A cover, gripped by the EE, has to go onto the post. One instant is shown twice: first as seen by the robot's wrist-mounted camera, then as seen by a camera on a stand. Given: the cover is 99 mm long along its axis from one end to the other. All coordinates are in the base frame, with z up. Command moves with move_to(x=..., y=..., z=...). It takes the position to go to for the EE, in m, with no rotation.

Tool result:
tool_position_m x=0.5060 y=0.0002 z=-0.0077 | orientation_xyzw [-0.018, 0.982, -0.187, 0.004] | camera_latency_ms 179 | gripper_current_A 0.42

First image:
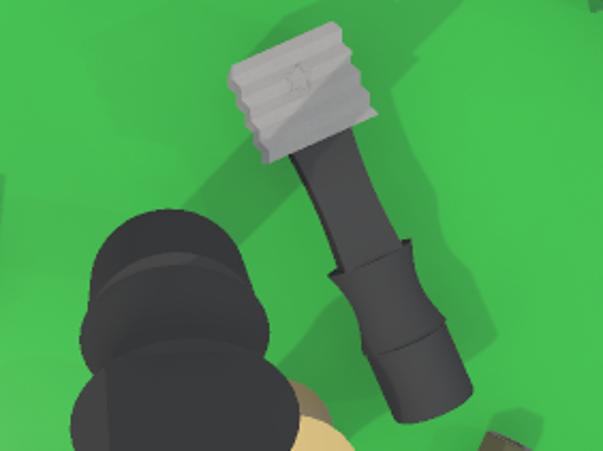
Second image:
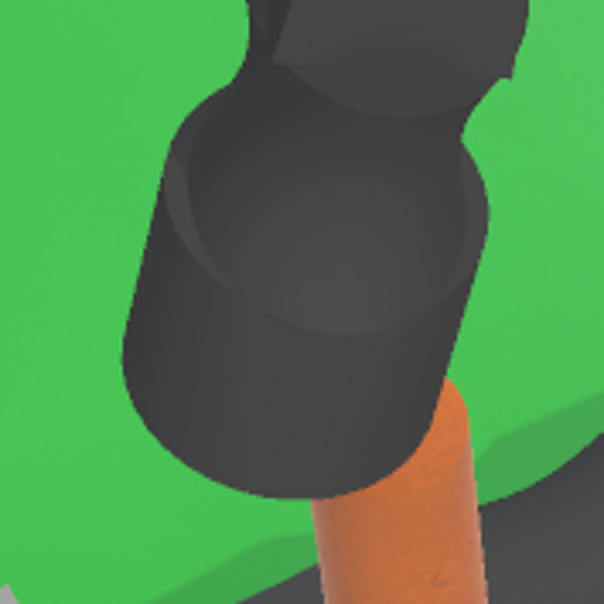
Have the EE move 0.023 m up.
move_to(x=0.5060, y=0.0002, z=0.0153)
